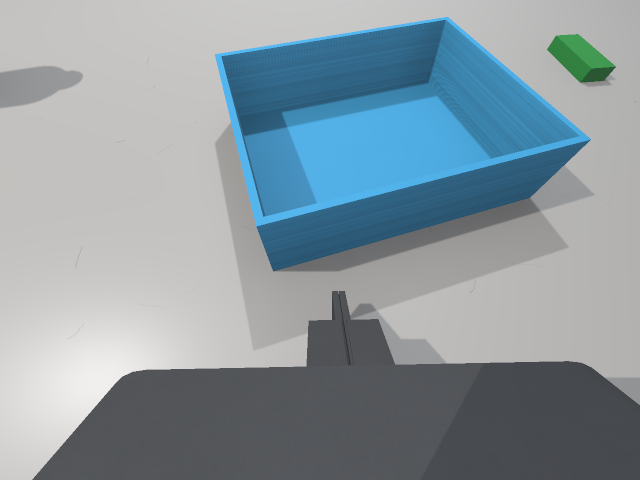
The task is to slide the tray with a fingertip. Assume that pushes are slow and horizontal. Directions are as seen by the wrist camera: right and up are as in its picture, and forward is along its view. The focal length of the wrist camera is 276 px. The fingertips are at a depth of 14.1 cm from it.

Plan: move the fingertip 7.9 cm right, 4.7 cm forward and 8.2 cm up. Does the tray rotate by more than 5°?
Yes.

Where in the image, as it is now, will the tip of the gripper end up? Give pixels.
[449, 170]

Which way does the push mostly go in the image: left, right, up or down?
up

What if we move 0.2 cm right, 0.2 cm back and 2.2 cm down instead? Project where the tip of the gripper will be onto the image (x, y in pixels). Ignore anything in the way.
[341, 353]

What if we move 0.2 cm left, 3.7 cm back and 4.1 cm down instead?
[339, 440]

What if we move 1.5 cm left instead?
[309, 308]
